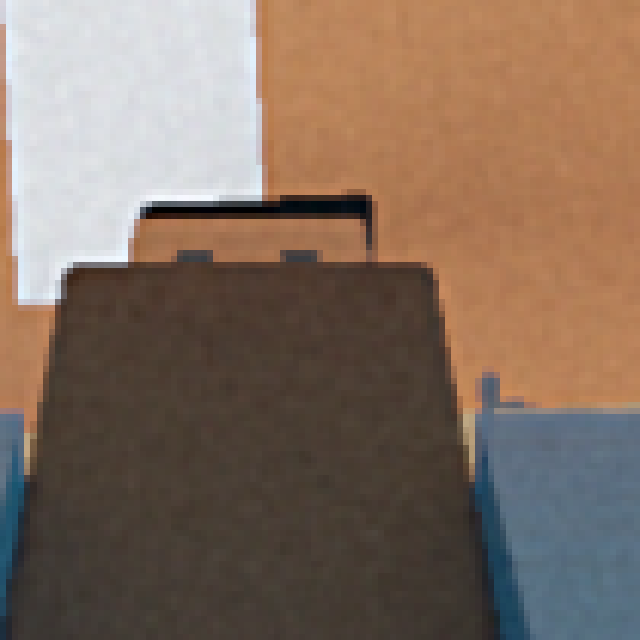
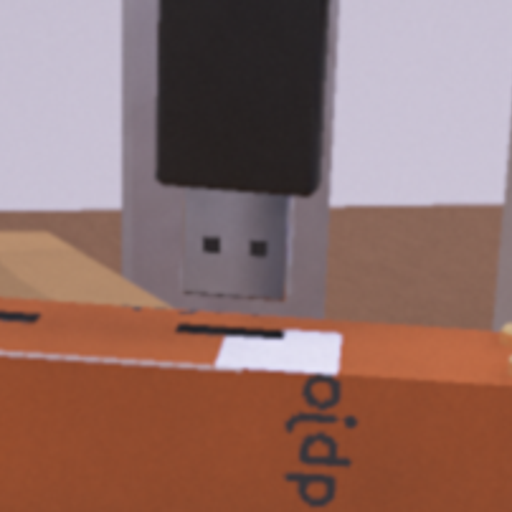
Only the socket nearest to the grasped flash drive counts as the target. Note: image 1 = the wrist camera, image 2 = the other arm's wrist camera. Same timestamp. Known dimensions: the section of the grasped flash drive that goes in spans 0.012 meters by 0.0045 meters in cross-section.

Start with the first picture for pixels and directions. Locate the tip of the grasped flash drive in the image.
(247, 260)
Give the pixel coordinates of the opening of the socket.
(257, 244)
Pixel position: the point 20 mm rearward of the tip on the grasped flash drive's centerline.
(248, 418)
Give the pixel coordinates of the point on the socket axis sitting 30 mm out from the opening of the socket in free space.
(260, 463)
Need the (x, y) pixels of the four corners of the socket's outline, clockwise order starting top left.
(136, 203), (373, 192), (377, 285), (141, 296)
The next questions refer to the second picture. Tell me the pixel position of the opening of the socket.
(230, 331)
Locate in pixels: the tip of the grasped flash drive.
(235, 294)
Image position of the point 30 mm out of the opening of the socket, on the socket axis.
(238, 61)
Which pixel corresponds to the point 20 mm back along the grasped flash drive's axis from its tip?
(241, 113)
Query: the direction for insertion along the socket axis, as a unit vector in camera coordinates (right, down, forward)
[-0.08, 0.92, 0.39]
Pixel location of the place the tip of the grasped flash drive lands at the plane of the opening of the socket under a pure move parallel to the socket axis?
(234, 333)
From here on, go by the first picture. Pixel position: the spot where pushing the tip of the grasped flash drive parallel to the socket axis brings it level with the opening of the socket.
(247, 233)
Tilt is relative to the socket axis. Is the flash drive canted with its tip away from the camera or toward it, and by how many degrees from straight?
Tip toward the camera, 2°
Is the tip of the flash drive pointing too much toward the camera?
Yes
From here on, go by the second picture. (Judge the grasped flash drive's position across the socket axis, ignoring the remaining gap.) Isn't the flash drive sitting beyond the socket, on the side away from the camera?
No
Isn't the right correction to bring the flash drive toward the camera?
No
